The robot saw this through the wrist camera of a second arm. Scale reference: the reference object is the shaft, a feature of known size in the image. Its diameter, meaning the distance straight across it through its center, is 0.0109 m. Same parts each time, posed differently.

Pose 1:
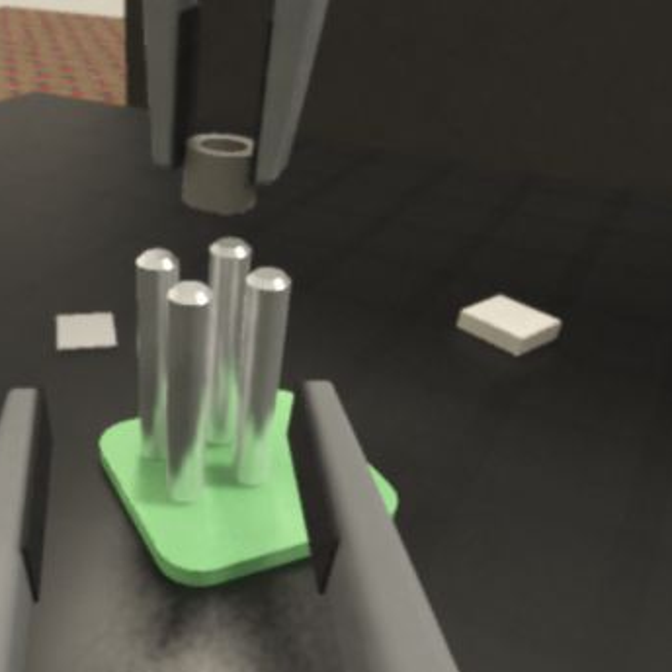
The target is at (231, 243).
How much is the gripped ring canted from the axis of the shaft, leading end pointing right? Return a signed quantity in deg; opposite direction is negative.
-3

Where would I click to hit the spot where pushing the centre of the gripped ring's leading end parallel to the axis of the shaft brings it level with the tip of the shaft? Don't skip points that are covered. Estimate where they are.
(216, 240)

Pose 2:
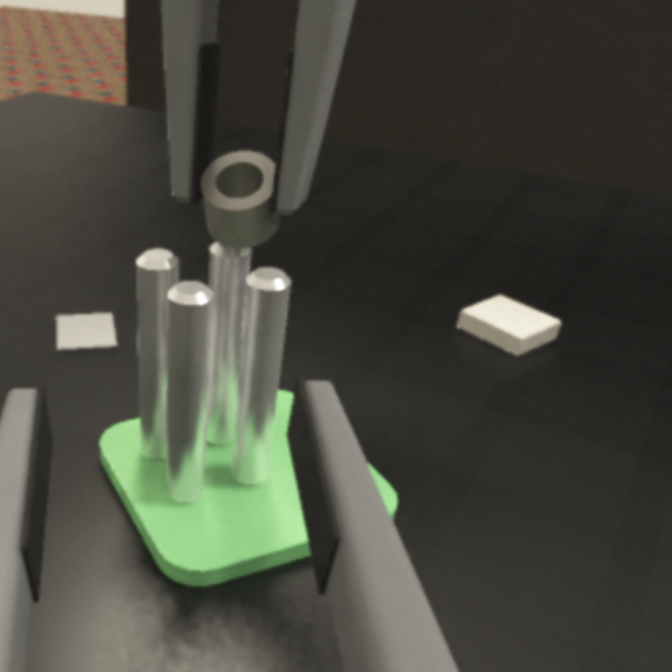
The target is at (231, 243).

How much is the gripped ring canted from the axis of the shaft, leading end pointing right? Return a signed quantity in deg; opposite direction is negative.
7

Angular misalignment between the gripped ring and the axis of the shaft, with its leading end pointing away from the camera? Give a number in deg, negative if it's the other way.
28

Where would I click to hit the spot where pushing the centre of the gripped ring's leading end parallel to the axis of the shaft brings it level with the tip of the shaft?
(241, 244)

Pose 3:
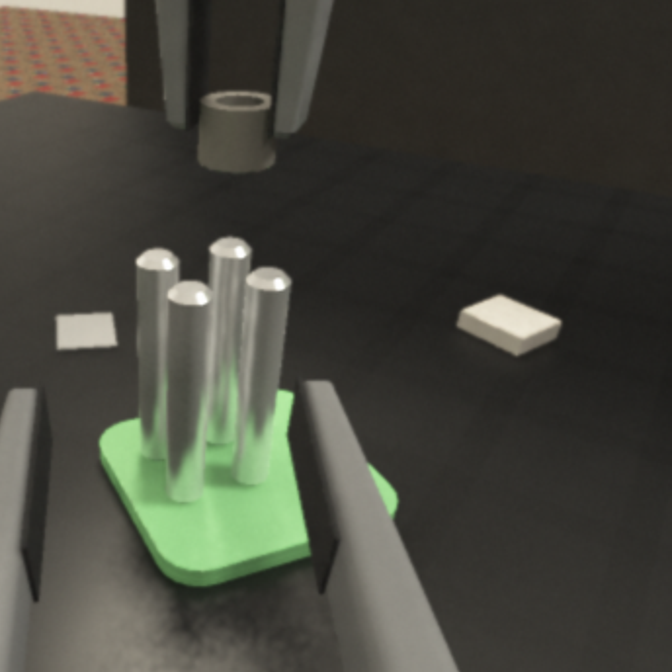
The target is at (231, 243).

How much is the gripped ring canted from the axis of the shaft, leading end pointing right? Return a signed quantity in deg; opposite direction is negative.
0

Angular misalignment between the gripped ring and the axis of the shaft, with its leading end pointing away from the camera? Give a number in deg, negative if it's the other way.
0

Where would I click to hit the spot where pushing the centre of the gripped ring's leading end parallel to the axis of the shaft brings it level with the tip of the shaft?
(231, 243)

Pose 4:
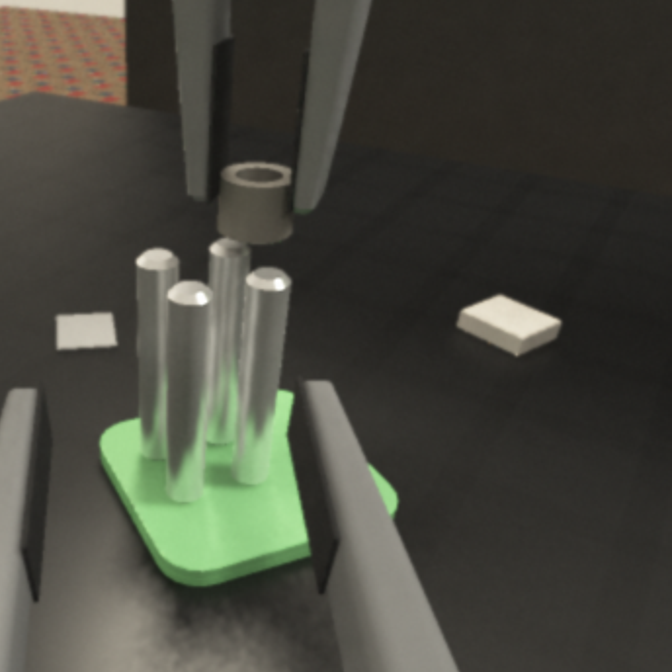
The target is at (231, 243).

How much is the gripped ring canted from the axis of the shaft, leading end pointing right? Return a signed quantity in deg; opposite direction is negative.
0

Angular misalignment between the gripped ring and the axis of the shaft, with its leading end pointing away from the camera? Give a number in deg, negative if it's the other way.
0

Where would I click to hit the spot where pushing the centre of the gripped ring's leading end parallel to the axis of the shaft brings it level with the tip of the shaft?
(252, 250)

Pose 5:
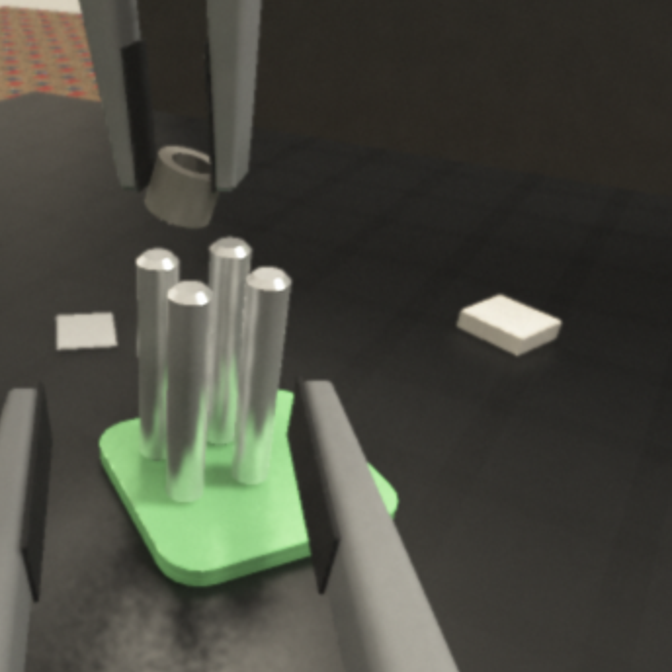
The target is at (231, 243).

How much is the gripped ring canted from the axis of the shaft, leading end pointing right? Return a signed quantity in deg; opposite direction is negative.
-17

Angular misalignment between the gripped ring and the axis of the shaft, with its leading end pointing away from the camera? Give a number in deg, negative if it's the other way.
4

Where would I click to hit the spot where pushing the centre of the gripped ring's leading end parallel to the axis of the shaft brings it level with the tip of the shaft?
(176, 223)

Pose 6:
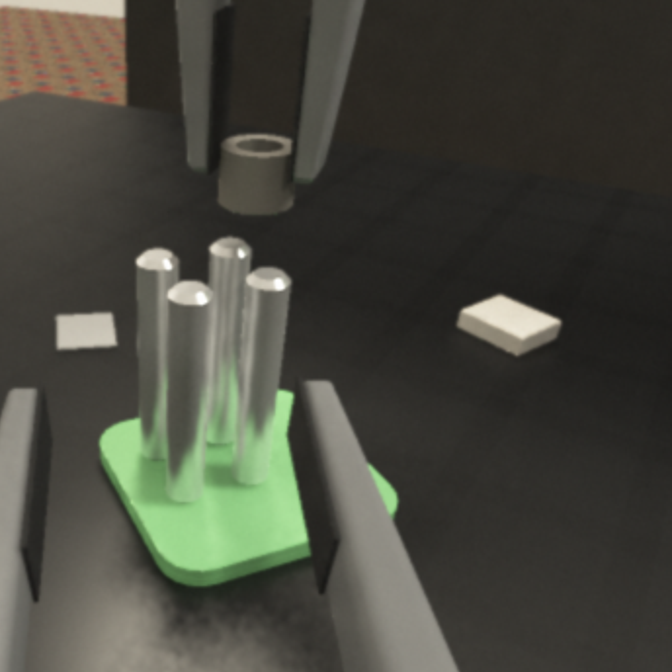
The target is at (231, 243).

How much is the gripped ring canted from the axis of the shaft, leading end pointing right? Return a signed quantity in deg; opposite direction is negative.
0

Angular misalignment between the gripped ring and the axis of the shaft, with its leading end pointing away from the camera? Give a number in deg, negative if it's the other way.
0

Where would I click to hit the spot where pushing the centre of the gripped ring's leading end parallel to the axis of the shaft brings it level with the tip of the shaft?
(251, 245)

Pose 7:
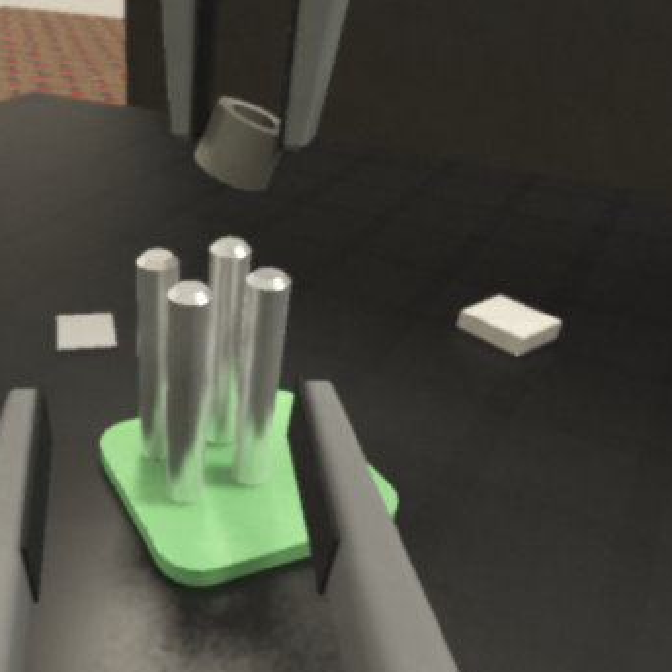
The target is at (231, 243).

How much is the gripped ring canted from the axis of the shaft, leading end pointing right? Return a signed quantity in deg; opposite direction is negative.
-22

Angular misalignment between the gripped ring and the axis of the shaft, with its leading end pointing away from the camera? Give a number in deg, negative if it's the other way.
1

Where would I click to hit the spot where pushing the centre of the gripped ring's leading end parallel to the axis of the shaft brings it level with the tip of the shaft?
(225, 249)

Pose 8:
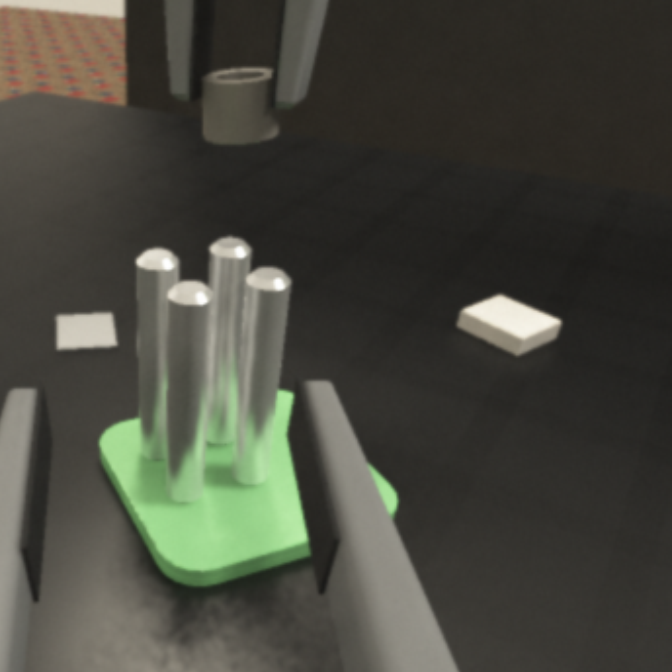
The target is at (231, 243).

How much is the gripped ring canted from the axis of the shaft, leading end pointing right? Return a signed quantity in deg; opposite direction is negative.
4

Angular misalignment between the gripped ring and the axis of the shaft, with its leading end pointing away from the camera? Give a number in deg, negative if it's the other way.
-2

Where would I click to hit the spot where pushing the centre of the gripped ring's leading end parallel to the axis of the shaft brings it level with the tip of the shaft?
(234, 230)
